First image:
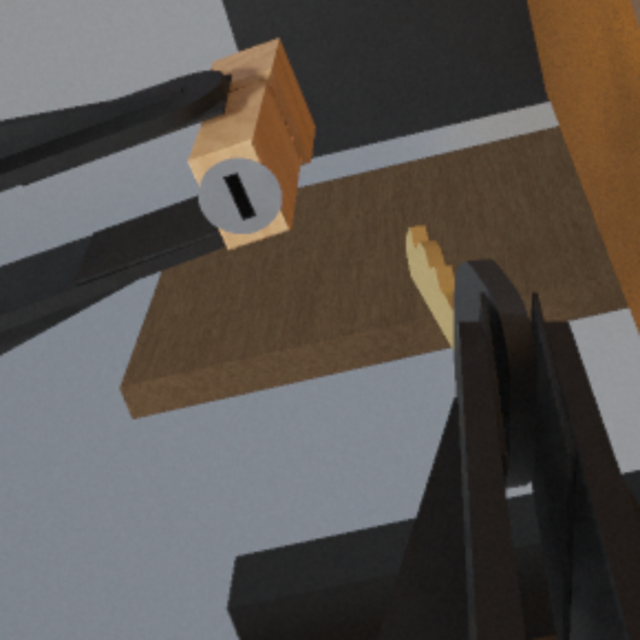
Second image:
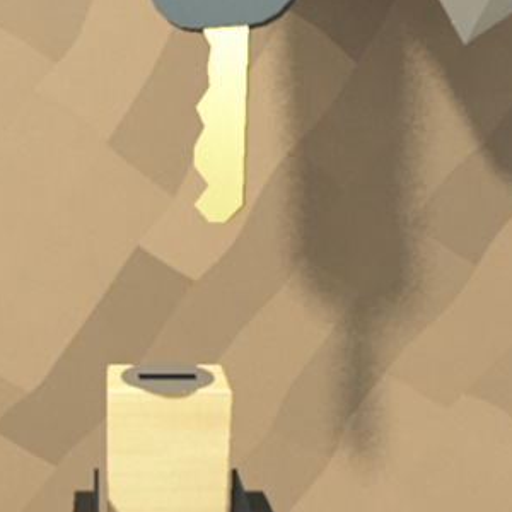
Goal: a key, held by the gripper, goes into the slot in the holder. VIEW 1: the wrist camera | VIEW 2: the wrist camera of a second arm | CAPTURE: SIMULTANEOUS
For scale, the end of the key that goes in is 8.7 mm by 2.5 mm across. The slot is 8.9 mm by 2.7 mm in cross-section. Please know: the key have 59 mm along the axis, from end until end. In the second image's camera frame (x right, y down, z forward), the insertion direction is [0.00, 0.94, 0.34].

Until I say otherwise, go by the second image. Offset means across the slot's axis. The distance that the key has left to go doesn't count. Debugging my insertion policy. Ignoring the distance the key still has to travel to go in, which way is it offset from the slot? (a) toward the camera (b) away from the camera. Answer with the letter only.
b
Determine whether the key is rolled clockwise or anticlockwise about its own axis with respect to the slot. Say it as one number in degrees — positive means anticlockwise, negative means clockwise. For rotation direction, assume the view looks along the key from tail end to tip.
-18.8
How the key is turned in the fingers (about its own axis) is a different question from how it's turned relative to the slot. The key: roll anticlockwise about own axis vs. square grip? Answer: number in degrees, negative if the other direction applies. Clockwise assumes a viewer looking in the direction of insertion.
0.4
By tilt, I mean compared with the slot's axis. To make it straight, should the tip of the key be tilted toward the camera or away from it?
The tip should be tilted 11.7° away from the camera.
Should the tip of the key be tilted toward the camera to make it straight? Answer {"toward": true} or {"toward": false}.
{"toward": false}
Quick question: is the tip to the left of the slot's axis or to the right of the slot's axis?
right
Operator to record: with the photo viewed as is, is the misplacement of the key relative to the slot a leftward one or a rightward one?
Rightward
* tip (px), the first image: (413, 243)
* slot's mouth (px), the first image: (240, 196)
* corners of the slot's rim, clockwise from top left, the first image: (222, 176), (237, 171), (256, 215), (242, 220)
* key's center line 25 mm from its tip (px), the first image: (452, 306)
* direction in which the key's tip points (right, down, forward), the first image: [-0.22, -0.35, 0.91]
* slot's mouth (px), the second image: (167, 376)
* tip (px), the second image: (218, 222)
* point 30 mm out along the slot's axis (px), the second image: (172, 180)
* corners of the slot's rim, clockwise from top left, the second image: (138, 374), (195, 374), (197, 379), (138, 379)
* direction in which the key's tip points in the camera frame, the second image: [-0.01, 0.99, 0.15]
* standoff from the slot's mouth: 19.1 mm
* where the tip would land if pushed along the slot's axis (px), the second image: (213, 326)
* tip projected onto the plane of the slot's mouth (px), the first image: (410, 197)
